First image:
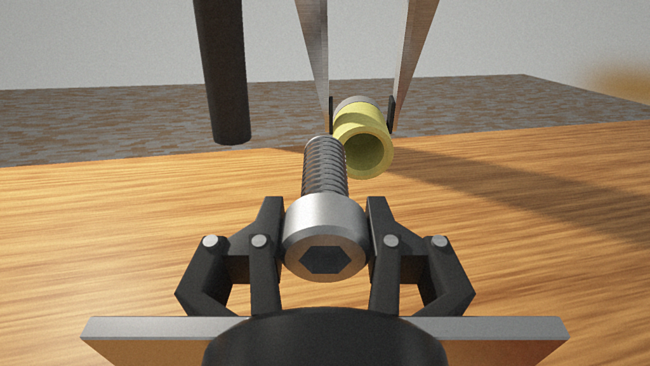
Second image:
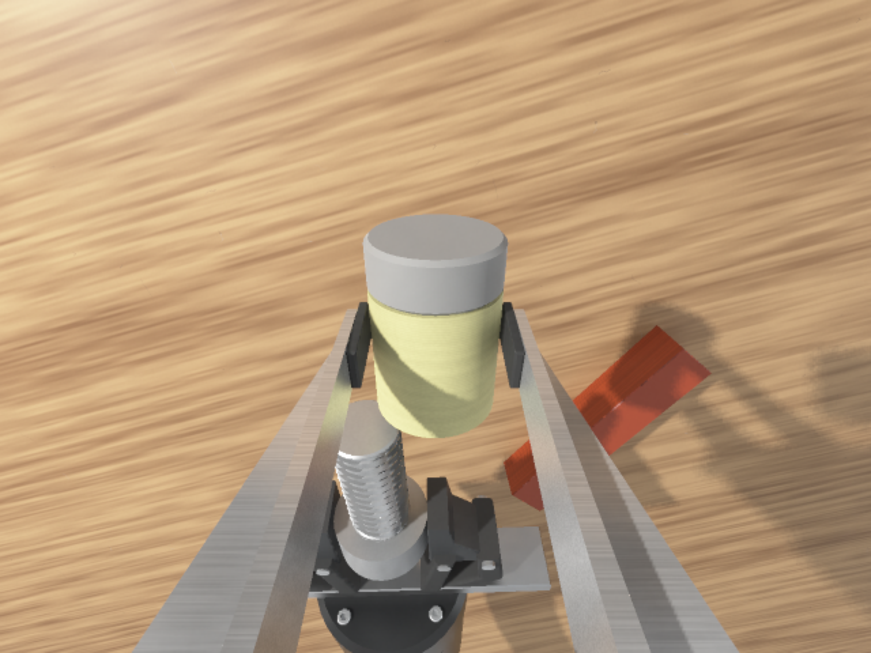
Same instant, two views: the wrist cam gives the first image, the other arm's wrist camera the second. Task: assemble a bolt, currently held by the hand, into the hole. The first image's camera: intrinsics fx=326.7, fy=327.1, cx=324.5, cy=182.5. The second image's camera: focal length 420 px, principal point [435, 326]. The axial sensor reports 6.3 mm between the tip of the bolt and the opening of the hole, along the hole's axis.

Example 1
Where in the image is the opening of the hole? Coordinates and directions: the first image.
[363, 154]
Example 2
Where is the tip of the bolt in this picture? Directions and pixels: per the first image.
[324, 151]
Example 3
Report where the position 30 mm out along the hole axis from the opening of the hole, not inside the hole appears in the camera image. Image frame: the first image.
[368, 188]
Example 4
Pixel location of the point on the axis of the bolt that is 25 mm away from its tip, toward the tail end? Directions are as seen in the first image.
[324, 186]
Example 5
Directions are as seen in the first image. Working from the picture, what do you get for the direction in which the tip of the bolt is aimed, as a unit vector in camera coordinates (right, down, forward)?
[0.00, -0.66, 0.75]
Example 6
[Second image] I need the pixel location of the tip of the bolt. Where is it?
[363, 426]
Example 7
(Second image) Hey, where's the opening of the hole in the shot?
[435, 395]
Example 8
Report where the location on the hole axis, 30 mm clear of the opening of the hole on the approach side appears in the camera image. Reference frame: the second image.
[435, 470]
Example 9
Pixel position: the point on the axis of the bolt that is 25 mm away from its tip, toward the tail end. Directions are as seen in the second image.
[374, 478]
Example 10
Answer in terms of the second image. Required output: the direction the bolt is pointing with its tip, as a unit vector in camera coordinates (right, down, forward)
[-0.02, -0.78, -0.63]
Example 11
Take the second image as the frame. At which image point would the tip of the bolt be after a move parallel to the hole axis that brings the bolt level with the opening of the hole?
[360, 408]
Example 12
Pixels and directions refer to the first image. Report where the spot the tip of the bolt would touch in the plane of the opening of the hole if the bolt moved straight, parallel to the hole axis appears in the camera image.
[324, 145]
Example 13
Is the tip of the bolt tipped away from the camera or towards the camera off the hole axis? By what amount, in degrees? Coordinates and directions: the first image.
7 degrees towards
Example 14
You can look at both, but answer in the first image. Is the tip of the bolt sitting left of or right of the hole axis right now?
Left
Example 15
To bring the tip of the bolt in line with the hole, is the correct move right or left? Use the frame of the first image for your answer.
Right
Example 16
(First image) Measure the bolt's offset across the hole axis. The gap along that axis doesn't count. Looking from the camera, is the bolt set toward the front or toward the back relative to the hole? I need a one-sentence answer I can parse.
It is set toward the front.
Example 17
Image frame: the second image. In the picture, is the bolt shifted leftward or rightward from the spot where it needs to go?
It's shifted leftward.
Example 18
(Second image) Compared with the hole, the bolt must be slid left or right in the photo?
Right
